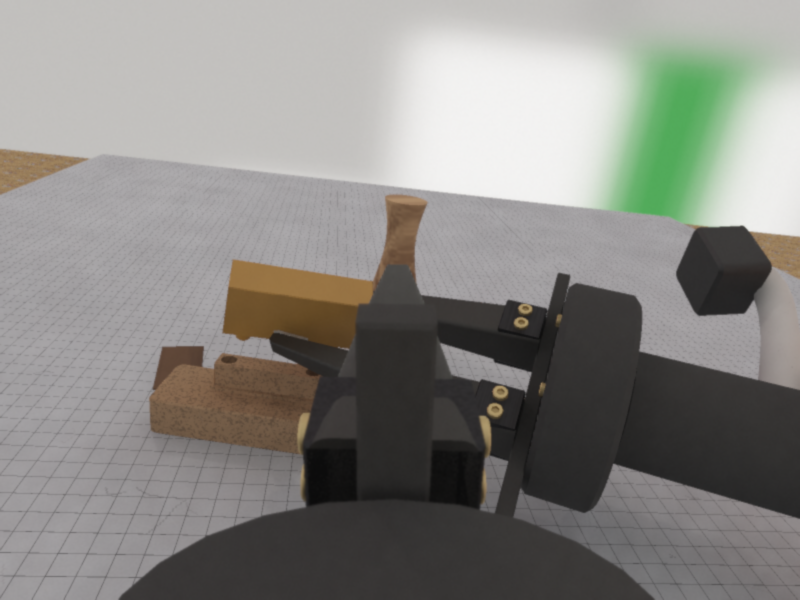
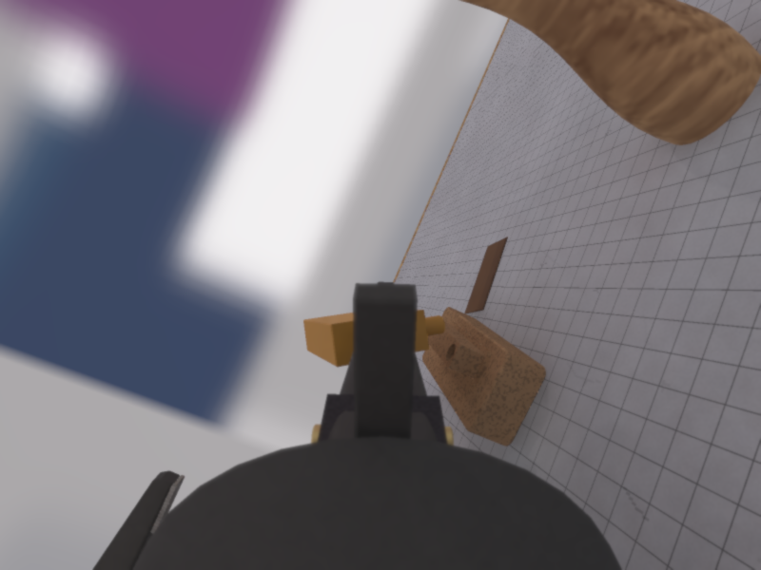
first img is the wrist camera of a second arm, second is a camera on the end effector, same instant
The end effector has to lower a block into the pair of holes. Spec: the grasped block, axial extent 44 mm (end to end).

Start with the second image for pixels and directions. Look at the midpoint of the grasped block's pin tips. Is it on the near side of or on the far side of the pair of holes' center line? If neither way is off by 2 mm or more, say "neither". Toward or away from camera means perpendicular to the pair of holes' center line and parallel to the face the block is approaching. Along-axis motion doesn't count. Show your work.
The second image: leading end at (420, 322), pair of holes at (438, 338)
The first image: leading end at (287, 340), pair of holes at (271, 365)
Let g be the gap along the axis, d the offset away from the second image's camera, and s the offset downward in the second image
s ≈ -3.2 mm
In the second image it looks 9.6 mm out along the axis: 0.94 g + 0.33 d = 9.6
In the first image it looks 6.6 mm across the axis (right is positive): -0.99 d - 0.11 s = 6.6
Solving: g = 12.4 mm, d = -6.3 mm
Answer: near side
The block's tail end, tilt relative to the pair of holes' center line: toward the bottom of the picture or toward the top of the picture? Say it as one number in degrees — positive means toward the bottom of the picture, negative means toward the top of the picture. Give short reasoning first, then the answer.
Leading end at (420, 322)
30 mm back along its center line: (352, 333)
If it were straight, that would be at (356, 294)
The difference has a component of 37.6 px toward the bottom of the picture
At about 2.47 px/mm, that's 37.6 / 2.47 = 15.2 mm
Its tail end leans asin(15.2 / 30) = 30° that way, so its leading end points toward the top of the picture
Answer: +30
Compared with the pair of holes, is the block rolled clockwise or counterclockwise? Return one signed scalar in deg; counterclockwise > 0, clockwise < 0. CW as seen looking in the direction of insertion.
+14
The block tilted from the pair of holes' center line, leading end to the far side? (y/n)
yes
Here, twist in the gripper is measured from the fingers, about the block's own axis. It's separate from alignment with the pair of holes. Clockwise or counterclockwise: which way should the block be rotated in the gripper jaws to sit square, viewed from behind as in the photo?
Clockwise
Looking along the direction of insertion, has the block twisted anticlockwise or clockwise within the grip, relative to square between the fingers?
anticlockwise
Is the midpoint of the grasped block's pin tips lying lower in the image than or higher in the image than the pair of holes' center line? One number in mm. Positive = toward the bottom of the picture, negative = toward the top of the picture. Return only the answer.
-3.2
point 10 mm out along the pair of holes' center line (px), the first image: (272, 346)
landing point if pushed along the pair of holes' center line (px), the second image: (445, 333)
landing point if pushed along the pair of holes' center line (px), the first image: (285, 363)
